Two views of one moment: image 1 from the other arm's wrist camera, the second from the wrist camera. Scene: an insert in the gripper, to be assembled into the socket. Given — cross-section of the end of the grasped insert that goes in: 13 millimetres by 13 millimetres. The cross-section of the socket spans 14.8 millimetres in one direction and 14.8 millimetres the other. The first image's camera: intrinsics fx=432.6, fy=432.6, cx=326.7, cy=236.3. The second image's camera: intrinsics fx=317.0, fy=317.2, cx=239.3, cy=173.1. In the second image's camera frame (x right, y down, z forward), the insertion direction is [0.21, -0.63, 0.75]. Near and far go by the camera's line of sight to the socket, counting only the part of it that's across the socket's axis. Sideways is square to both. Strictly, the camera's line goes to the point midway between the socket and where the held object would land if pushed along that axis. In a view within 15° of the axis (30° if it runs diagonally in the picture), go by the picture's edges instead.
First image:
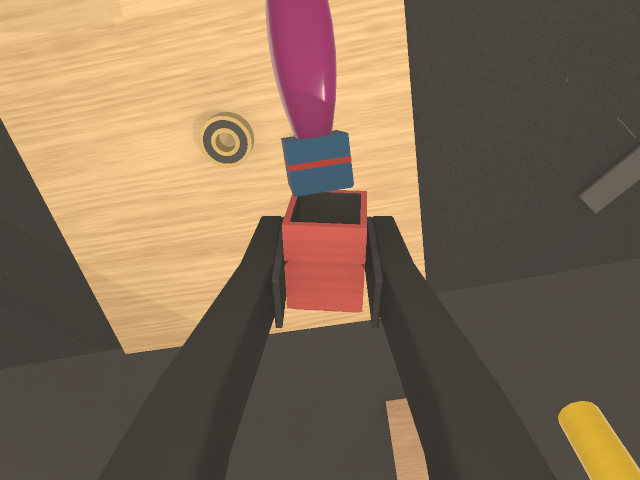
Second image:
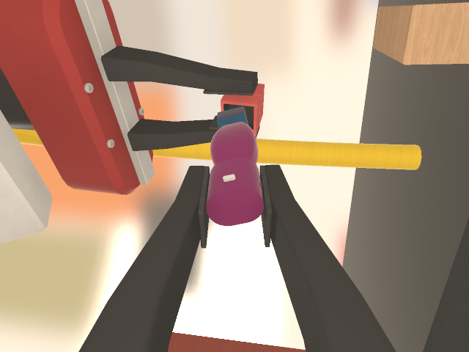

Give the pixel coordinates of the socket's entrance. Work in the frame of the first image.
(327, 206)

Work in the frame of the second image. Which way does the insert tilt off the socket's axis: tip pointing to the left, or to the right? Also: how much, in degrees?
left, 9.2°

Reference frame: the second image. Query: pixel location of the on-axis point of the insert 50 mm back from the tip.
(234, 174)

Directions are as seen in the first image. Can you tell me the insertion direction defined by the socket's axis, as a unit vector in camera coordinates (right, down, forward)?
[0.00, 0.85, 0.52]

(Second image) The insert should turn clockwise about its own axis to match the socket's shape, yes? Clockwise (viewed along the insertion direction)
yes

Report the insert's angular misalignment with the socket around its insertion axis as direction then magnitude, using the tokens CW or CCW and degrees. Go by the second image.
CCW 14.6

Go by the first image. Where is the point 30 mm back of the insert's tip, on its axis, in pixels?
(299, 41)

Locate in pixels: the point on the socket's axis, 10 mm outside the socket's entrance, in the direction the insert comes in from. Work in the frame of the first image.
(327, 166)

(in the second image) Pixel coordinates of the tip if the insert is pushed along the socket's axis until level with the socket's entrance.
(236, 115)

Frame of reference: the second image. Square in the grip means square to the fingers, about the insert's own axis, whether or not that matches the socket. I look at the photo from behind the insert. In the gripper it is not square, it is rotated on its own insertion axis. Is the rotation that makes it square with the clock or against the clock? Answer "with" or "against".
with

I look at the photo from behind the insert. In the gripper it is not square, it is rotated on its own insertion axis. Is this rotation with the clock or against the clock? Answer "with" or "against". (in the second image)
against

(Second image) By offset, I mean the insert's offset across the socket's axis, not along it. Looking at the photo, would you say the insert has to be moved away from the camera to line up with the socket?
Yes

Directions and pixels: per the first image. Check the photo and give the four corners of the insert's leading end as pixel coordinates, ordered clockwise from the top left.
(290, 186), (341, 178), (352, 187), (294, 196)

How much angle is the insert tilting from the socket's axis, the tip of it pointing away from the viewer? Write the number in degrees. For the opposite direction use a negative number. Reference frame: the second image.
12.8

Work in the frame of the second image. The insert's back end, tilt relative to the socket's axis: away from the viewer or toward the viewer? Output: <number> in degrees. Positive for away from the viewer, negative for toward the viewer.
-12.8

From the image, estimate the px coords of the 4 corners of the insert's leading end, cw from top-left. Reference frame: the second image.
(218, 112), (243, 106), (249, 129), (225, 135)

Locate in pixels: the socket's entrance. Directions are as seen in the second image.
(238, 118)

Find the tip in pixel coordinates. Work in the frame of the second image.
(234, 121)

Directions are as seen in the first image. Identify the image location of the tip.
(319, 187)

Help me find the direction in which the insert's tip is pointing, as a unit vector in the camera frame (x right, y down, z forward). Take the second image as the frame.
[-0.02, -0.52, 0.85]

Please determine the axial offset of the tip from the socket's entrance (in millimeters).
5.4 mm

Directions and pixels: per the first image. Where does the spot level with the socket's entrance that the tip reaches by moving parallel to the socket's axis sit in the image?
(319, 208)

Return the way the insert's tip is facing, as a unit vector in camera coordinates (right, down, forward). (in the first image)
[0.13, 0.94, 0.30]

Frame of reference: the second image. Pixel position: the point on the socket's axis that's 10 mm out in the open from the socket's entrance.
(234, 129)

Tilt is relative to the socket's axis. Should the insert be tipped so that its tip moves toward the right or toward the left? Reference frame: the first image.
Its tip should move toward the left.

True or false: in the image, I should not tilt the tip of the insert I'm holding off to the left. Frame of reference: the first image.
False
